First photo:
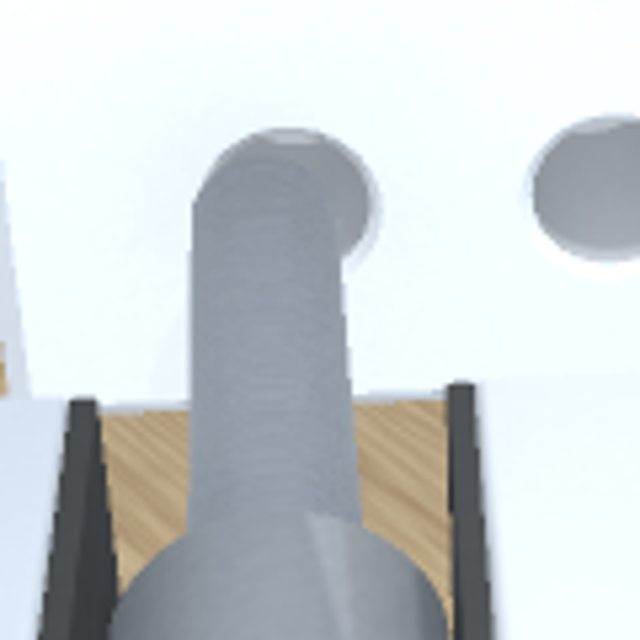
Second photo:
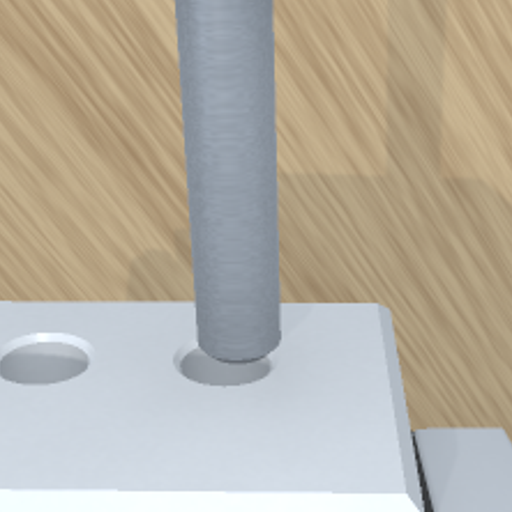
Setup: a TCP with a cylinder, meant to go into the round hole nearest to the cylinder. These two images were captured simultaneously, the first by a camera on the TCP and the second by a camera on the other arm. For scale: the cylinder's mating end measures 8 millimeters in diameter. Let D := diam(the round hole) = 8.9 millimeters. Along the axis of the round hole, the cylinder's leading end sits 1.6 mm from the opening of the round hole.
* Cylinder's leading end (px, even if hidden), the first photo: (263, 213)
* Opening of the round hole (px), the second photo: (225, 358)
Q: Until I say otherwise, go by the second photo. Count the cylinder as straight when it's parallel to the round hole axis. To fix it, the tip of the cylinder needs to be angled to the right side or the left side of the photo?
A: It needs to be angled to the left side.
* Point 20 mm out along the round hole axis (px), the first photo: (285, 395)
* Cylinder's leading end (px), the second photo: (239, 348)
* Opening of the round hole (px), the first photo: (290, 211)
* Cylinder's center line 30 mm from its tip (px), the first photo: (274, 515)
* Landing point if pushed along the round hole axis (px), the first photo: (264, 199)
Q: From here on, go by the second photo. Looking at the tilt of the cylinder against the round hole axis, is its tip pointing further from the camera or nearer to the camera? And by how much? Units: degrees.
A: Nearer, 0.6°
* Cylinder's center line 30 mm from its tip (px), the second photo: (225, 30)
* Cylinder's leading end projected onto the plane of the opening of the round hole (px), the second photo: (239, 363)
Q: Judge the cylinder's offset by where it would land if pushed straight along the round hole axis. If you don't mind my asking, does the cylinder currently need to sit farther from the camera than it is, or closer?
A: farther
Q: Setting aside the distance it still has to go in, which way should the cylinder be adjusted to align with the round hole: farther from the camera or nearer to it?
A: Farther
